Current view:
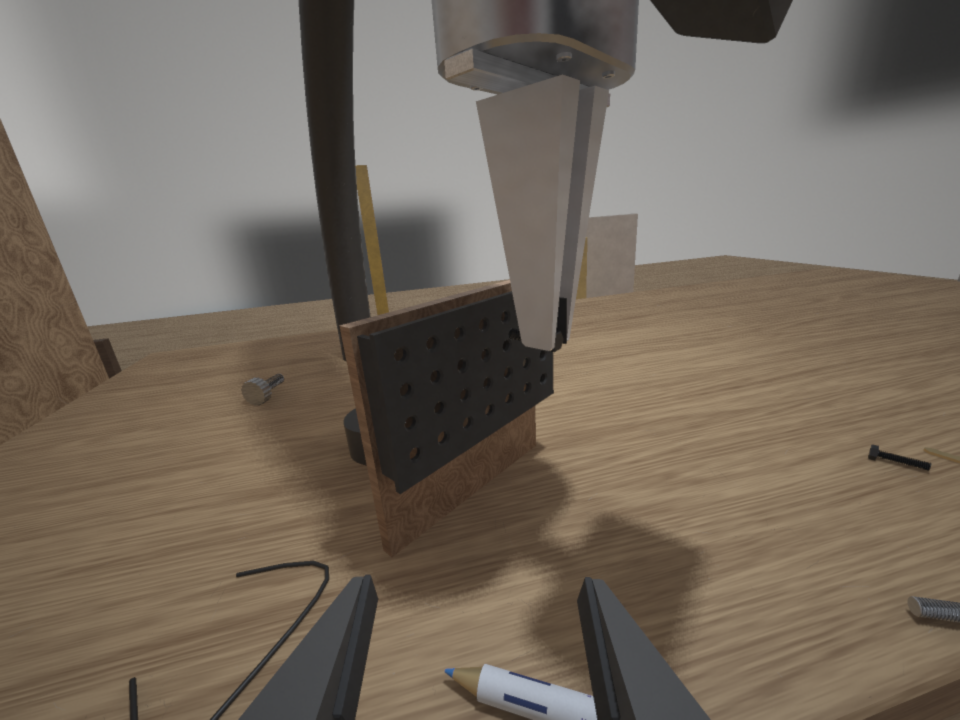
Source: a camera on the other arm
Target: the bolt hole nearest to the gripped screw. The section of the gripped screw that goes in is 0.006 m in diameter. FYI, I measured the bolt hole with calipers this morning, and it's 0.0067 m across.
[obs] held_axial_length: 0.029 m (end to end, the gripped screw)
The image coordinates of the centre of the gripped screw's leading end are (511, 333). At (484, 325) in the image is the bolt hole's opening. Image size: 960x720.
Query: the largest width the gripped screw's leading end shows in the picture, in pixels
11

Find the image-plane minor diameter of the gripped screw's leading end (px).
6

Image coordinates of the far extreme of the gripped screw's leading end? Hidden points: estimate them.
(514, 334)

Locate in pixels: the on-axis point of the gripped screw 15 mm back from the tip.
(534, 337)

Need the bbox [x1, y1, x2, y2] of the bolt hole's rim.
[480, 319, 488, 331]

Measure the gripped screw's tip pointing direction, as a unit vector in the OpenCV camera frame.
[-0.74, -0.18, 0.64]

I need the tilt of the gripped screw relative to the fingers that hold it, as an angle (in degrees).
90

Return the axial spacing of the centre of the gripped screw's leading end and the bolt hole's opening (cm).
1.81

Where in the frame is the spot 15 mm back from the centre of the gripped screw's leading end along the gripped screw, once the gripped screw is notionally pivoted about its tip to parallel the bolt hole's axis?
(534, 337)

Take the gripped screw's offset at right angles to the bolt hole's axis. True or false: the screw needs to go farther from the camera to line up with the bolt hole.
False
